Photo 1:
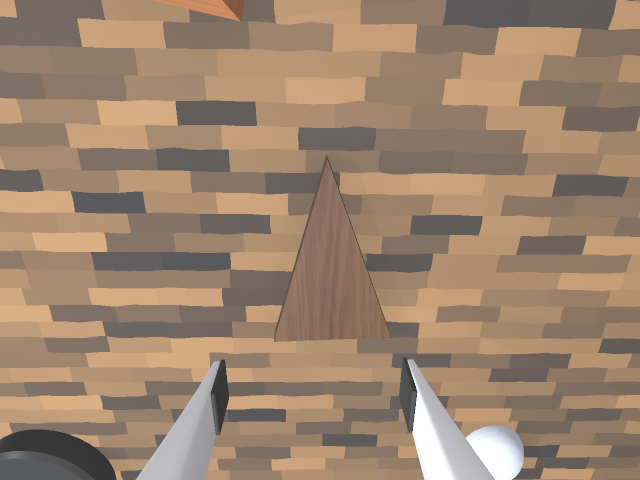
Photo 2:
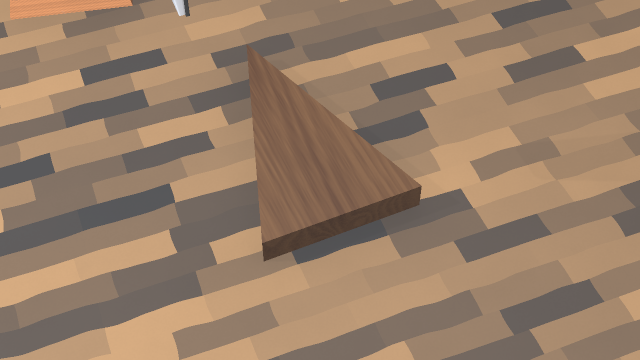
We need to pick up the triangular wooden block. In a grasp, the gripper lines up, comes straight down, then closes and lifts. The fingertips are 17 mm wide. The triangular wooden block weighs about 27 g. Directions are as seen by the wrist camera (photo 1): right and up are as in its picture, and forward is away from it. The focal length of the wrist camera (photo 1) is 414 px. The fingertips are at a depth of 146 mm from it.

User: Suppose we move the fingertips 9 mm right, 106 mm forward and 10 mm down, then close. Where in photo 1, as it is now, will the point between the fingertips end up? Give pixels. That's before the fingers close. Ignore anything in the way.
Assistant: (332, 336)

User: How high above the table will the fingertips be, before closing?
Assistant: 2 mm

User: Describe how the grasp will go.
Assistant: A finger hits the triangular wooden block on the way in.
